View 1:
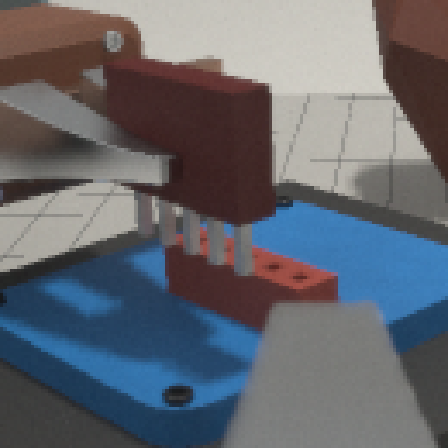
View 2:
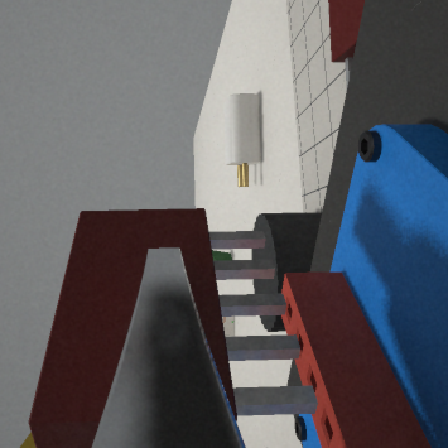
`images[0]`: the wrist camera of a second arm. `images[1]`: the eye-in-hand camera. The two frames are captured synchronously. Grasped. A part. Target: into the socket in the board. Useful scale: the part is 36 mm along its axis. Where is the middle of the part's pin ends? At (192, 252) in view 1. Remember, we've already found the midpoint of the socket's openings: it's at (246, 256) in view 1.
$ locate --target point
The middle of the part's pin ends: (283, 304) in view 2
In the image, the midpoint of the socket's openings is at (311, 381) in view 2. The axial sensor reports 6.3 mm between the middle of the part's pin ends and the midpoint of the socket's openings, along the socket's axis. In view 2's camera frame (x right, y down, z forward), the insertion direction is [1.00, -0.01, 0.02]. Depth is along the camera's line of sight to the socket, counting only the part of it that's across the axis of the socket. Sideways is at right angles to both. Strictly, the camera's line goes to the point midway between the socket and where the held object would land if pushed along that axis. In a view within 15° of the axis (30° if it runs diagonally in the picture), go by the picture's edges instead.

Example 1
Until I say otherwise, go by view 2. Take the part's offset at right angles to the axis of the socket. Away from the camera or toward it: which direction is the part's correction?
Away from the camera.
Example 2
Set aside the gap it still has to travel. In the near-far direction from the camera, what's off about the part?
It's too near the camera.
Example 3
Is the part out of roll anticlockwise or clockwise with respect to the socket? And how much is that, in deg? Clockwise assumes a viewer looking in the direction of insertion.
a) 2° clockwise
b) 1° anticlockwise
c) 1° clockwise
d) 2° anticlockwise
a
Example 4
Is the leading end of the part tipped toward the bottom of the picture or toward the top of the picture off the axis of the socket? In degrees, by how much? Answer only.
Up, 1°
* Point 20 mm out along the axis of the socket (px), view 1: (242, 165)
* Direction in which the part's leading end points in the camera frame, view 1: [0.02, 0.94, 0.34]
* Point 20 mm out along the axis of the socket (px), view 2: (199, 383)
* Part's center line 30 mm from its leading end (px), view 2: (102, 308)
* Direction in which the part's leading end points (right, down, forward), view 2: [1.00, -0.02, 0.02]
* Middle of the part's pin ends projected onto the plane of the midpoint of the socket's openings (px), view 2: (321, 303)
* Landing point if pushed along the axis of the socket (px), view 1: (194, 282)
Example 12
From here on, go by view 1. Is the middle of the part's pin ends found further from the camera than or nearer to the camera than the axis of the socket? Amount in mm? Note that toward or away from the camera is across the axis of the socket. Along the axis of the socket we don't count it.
Nearer, 12 mm
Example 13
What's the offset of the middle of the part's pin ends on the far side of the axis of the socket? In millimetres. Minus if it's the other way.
-12
